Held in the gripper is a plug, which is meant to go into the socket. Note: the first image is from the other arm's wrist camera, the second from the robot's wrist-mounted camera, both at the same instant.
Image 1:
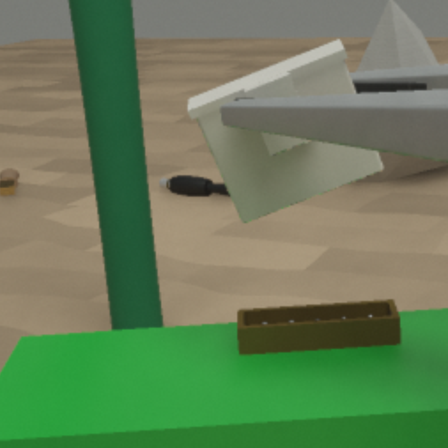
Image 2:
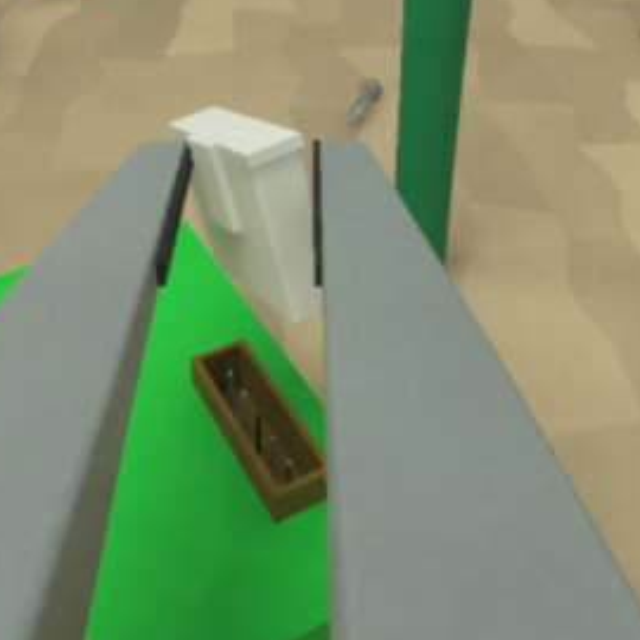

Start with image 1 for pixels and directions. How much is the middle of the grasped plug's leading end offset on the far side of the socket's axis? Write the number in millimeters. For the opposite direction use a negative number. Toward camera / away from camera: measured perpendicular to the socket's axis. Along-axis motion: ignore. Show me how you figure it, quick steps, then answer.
Image 1: bottom at (311, 190), socket at (317, 313)
Image 2: bottom at (273, 282), socket at (257, 409)
Let g be the gap along the axis, d the offset away from image 1's camera, and s the offset to the right in image 1
s ≈ 0.1 mm
In image 1 it looks 27.1 mm out along the axis: 0.93 g + 0.37 d = 27.1
In image 2 it looks 3.3 mm across the axis (right is positive): 0.92 d + 0.39 s = 3.3
Solving: g = 27.7 mm, d = 3.5 mm
Answer: 3.5

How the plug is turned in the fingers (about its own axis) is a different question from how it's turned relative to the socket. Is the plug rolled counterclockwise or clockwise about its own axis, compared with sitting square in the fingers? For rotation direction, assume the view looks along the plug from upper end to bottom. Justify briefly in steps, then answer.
Across its bottom, its midline runs from (241, 217) to (381, 163)
Square in the fingers, that would run from (249, 201) to (378, 179)
So it's rolled about 28° counterclockwise
Answer: counterclockwise

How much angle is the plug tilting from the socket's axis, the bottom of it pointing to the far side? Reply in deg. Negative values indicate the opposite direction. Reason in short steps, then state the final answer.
If it were straight, the plug would be seen about 76° from end-on
It's seen about 69° from end-on
Its upper end leans 76 - 69 = 7° to the near side, so its bottom points to the far side
Answer: 7

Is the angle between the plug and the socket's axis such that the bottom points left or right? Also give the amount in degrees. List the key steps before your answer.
Bottom at (311, 190)
20 mm back along its center line: (278, 109)
If it were straight, that would be at (306, 100)
The difference has a component of 28.5 px left
At about 4.7 px/mm, that's 28.5 / 4.7 = 6.1 mm
Its upper end leans asin(6.1 / 20) = 18° that way, so its bottom points right
Answer: right, 18°
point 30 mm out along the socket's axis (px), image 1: (310, 184)
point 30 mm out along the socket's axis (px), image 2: (254, 277)
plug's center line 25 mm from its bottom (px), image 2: (233, 145)
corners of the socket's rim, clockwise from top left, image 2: (199, 359), (240, 344), (324, 466), (278, 487)
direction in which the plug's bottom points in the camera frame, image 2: [0.25, 0.94, 0.24]
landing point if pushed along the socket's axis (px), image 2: (275, 403)
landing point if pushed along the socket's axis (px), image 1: (317, 307)

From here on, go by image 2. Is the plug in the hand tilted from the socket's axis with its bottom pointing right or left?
right
